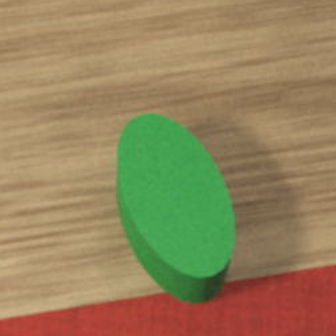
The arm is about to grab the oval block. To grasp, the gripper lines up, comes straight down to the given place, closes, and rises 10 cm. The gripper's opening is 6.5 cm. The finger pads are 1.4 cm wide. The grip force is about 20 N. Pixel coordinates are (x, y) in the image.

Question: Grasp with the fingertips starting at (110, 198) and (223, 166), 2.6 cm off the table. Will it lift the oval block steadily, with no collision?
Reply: Yes.
